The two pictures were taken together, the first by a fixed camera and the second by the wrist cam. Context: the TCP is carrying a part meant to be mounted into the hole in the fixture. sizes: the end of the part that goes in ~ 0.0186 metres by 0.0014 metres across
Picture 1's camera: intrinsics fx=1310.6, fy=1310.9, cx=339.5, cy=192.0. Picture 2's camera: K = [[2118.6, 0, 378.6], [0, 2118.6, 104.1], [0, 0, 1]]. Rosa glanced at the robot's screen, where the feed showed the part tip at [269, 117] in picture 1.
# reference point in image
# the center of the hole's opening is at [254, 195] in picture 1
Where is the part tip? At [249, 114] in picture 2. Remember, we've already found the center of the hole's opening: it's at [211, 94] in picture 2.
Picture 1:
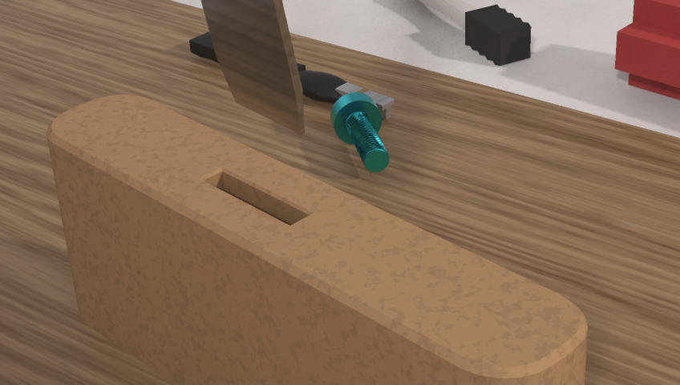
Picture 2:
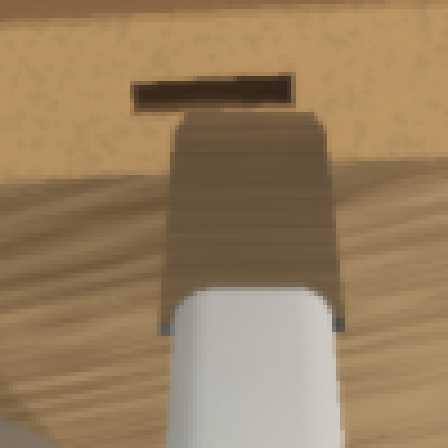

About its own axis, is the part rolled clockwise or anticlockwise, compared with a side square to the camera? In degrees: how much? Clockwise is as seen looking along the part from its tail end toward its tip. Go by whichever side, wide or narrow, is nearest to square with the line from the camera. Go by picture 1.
anticlockwise, 32 degrees

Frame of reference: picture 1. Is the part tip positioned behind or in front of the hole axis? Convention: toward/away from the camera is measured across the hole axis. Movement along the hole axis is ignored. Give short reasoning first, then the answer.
Tip at [269, 117], hole at [254, 195]
Gap along the axis ≈ 15.5 mm
Pushed straight in, it lands at [276, 204]
Its miss has a component of 11.7 px toward the viewer
Scale that way ≈ 3.18 px/mm
Offset = 11.7 / 3.18 = 3.7 mm
Answer: in front

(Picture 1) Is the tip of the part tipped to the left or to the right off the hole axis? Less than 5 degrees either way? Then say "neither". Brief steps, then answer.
Tip at [269, 117]
10 mm back along its center line: [255, 61]
If it were straight, that would be at [264, 56]
The difference has a component of 9.4 px to the left
At about 6.79 px/mm, that's 9.4 / 6.79 = 1.4 mm
Its tail end leans asin(1.4 / 10) = 8° that way, so its tip points to the right
Answer: right

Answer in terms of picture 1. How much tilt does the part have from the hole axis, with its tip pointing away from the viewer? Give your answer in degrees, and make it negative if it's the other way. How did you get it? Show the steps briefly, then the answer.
If it were straight, the part would be seen about 63° from end-on
It's seen about 58° from end-on
Its tail end leans 63 - 58 = 5° toward the viewer, so its tip points away from the viewer
Answer: 5

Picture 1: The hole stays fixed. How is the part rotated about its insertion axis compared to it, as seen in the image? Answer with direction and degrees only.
clockwise 2 degrees

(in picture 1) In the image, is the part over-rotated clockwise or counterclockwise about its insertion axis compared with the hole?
clockwise

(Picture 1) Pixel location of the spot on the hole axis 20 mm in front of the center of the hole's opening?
[244, 81]

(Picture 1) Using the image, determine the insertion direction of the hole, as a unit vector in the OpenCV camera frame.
[0.05, 0.86, 0.50]

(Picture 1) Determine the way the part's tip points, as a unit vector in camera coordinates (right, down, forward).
[0.18, 0.79, 0.59]

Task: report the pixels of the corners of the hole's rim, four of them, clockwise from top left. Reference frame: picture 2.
[129, 83], [291, 74], [292, 105], [131, 114]

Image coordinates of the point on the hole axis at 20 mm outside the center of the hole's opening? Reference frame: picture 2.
[209, 126]

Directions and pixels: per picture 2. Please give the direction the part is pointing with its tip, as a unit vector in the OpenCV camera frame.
[-0.06, -0.37, 0.93]

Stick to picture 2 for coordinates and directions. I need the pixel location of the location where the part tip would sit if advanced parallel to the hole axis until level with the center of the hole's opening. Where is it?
[248, 90]
